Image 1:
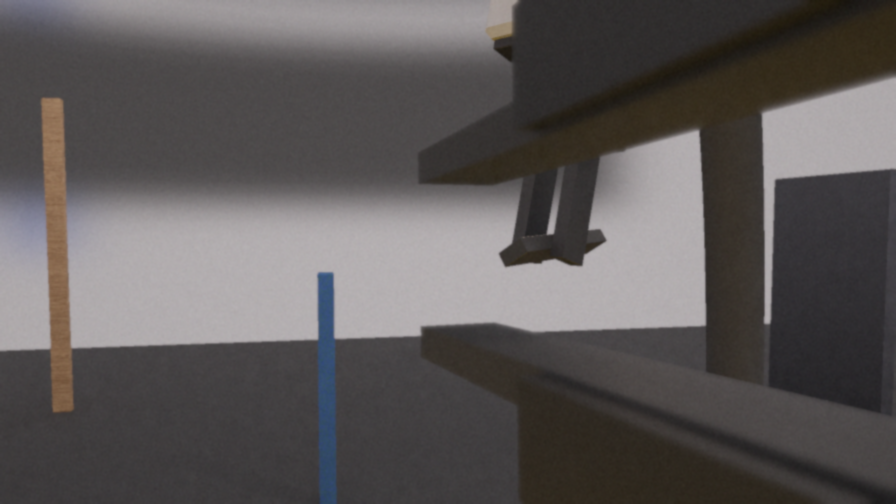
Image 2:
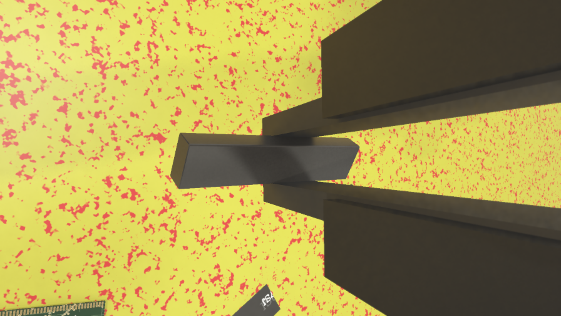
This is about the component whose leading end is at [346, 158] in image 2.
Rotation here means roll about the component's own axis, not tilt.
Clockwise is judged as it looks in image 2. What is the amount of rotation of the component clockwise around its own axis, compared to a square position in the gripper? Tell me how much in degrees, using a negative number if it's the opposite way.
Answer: 31
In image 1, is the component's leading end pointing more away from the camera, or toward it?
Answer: toward
